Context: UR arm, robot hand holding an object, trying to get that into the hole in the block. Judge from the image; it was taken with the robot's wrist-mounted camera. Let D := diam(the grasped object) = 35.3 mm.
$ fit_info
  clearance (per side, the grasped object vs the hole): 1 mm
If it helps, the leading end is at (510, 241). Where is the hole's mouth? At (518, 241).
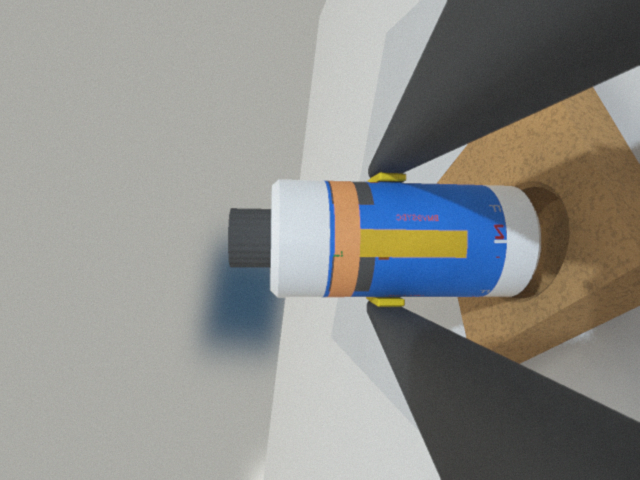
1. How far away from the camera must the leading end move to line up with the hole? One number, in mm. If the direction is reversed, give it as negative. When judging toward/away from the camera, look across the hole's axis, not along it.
2.8

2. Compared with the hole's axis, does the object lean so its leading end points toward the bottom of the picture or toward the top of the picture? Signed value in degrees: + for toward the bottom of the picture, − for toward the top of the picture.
-10

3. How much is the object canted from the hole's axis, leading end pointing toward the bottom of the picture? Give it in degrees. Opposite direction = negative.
-10

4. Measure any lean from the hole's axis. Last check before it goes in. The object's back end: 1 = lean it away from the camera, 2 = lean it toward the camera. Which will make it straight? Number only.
2

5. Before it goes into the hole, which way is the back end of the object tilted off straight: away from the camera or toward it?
The back end is tilted 8° away from the camera.
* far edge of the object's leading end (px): (487, 235)
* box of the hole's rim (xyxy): [482, 186, 564, 297]
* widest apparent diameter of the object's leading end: 97 px
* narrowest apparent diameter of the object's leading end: 54 px
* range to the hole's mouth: 15.8 cm
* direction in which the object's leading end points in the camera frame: [0.99, 0.01, 0.12]
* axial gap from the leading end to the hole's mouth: 5.3 mm
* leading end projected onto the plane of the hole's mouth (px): (524, 243)
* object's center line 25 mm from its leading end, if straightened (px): (442, 228)
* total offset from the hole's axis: 2.9 mm
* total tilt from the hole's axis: 12°
